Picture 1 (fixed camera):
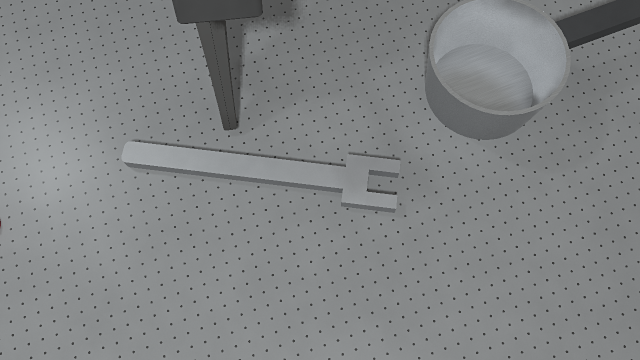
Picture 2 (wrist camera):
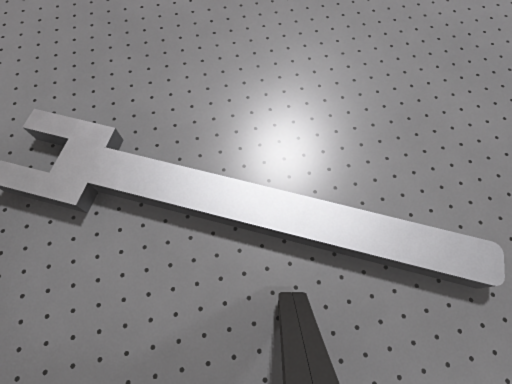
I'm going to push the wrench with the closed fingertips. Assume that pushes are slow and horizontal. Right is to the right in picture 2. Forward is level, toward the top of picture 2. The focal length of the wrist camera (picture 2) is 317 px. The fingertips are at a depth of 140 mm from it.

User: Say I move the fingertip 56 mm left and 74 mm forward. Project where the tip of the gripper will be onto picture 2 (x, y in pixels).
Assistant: (180, 149)

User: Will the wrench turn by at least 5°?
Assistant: No

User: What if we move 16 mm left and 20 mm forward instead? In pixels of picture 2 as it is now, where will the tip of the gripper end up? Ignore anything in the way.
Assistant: (255, 252)
